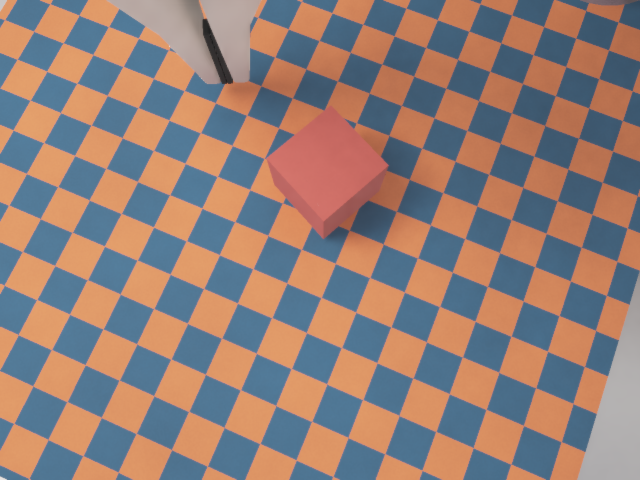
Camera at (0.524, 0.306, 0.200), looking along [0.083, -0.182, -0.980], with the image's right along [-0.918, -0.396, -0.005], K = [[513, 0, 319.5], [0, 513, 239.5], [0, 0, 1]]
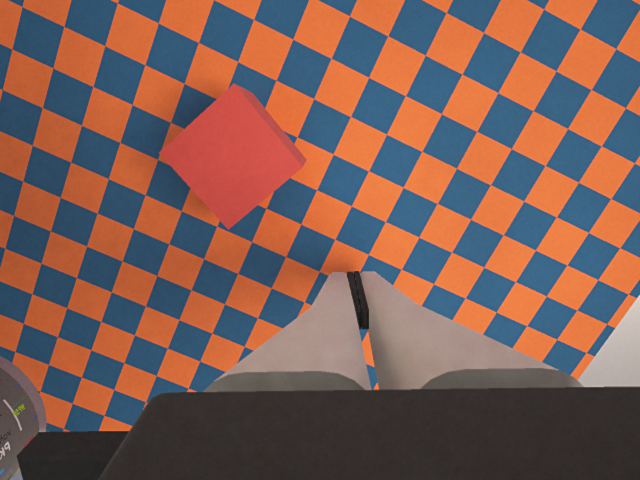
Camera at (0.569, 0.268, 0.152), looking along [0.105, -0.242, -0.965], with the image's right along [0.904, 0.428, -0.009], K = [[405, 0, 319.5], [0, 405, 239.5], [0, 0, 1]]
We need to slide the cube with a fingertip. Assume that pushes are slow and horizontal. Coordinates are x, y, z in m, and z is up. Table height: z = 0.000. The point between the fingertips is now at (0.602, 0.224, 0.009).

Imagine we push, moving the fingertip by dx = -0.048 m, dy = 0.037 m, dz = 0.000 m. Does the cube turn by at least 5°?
Yes

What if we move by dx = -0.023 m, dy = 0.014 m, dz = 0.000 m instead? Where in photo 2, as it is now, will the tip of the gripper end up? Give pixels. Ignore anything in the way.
(312, 219)
